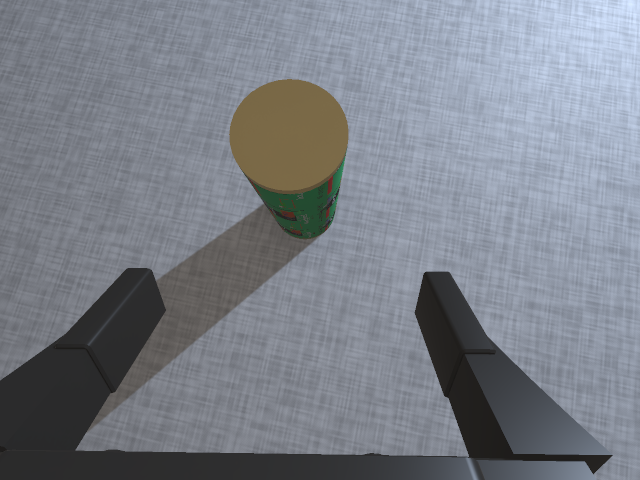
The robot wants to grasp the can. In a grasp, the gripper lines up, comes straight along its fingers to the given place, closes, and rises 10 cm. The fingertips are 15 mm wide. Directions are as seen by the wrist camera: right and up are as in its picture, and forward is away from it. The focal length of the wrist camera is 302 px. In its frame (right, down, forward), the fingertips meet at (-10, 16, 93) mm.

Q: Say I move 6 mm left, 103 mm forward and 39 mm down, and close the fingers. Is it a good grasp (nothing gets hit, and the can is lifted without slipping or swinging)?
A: No
